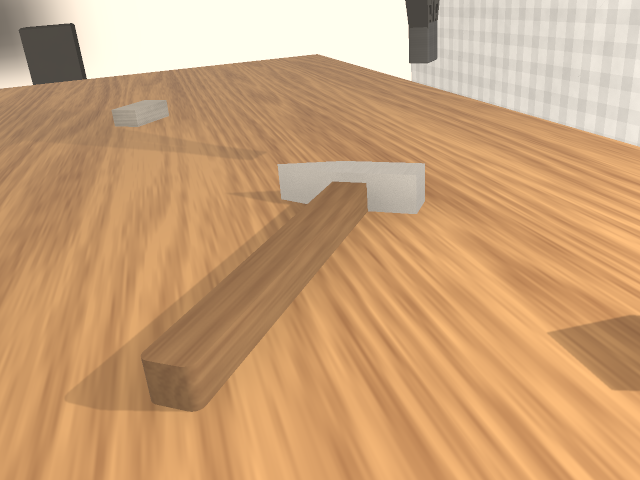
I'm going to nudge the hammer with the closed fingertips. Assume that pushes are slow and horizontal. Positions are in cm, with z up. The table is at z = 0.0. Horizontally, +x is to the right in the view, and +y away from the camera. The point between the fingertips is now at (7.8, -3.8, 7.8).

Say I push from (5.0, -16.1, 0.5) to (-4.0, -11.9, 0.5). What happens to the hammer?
It slides, and turns clockwise by about 55° (seen from above).
